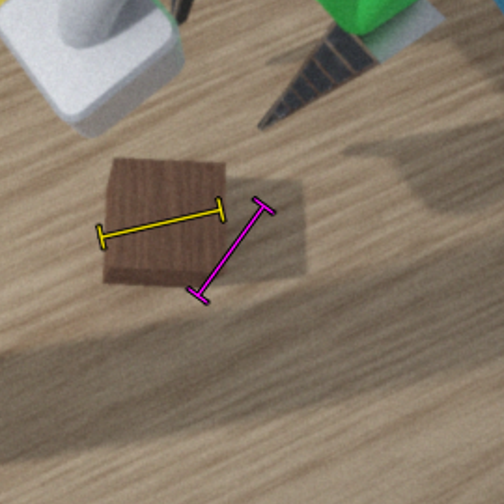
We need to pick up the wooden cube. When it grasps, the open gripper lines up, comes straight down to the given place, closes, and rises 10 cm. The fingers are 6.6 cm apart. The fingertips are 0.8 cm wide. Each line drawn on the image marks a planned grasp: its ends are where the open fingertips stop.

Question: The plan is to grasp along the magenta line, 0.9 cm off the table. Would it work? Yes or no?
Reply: No
